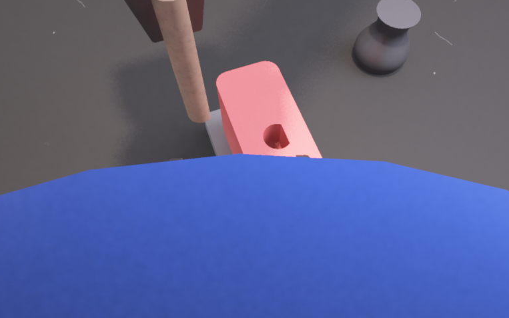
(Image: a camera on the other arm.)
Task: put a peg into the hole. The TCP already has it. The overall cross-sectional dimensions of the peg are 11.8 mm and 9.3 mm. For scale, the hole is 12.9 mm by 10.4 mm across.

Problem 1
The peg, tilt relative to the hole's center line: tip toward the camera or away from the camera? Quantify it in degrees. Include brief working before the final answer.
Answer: If it were straight, the peg would be seen about 35° from end-on
It's seen about 35° from end-on
Its top leans 35 - 35 = 0°
Answer: 0°
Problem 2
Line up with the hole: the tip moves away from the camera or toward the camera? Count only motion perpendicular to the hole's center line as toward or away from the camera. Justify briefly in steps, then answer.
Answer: Tip at (200, 111), hole at (277, 136)
Gap along the axis ≈ 2.5 mm
Pushed straight in, it lands at (201, 114)
Its miss has a component of 26.6 px away from the camera
Scale that way ≈ 1.92 px/mm
Offset = 26.6 / 1.92 = 13.9 mm
Answer: Toward
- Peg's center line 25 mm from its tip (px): (191, 74)
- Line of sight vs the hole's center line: 30°
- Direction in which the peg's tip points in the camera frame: [-0.01, 0.36, 0.93]
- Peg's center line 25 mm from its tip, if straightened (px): (191, 74)
